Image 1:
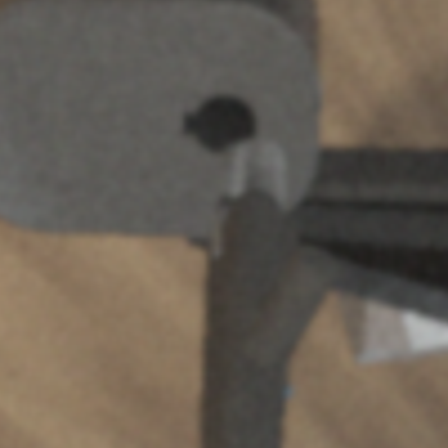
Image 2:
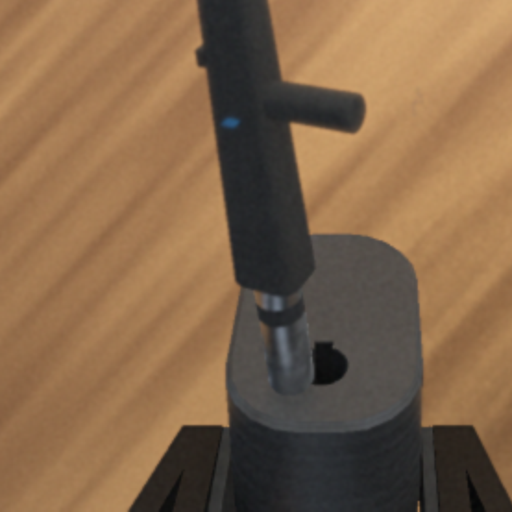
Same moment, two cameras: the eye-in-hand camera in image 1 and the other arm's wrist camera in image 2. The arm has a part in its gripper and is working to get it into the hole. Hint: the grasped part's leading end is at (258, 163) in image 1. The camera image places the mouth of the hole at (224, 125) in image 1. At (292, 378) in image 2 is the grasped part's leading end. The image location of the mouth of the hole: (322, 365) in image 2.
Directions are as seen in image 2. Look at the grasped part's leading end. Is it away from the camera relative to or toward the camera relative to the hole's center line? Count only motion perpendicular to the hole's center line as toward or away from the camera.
toward
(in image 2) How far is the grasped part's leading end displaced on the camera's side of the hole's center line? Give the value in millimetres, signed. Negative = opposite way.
2.1
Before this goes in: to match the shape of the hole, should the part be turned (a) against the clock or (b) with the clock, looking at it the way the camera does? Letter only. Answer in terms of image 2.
a
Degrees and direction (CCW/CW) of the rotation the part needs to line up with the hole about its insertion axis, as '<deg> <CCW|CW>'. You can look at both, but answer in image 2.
26 CCW
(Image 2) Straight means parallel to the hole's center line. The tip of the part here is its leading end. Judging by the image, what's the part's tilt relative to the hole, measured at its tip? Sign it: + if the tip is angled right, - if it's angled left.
5°
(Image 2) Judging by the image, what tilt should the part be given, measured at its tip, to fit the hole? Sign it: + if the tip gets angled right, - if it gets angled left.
-5°
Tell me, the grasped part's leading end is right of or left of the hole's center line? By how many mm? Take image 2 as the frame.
left, 2.6 mm
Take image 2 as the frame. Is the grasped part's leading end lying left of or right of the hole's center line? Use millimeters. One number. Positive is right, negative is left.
-2.6
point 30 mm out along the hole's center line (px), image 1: (204, 326)
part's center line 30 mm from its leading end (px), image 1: (242, 415)
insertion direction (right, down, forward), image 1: [-0.02, -0.27, 0.96]
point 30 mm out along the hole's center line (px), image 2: (314, 52)
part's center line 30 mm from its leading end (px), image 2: (241, 57)
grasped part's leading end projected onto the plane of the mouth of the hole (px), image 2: (292, 386)
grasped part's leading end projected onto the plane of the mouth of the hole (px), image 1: (258, 158)
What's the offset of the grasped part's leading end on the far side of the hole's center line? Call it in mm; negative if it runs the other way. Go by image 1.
2.2
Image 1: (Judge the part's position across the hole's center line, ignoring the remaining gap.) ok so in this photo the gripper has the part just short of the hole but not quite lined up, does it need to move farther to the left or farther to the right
farther to the left
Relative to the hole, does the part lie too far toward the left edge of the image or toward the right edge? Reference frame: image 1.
It lies too far toward the right edge.
